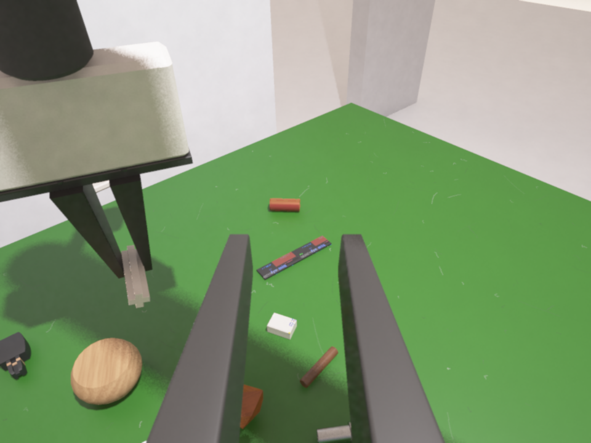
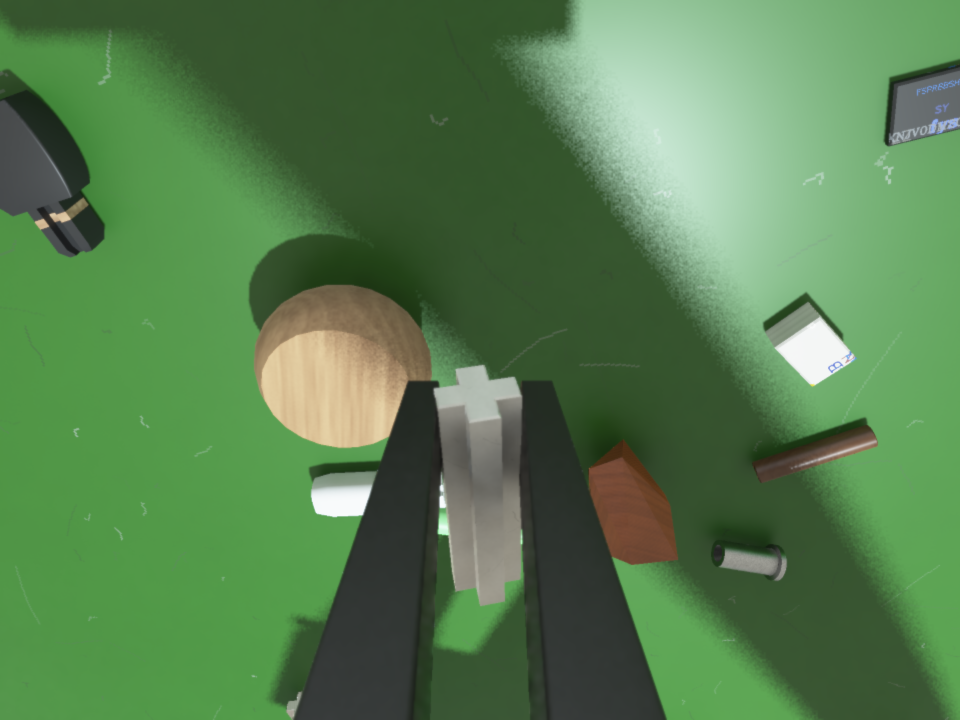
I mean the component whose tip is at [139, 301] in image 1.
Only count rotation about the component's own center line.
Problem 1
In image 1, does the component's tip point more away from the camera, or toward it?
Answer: Toward
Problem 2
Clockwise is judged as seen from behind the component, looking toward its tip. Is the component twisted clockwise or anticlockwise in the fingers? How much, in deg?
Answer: Anticlockwise, 11 degrees
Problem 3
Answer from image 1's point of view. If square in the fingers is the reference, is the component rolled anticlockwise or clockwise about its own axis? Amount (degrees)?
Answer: Clockwise, 11 degrees
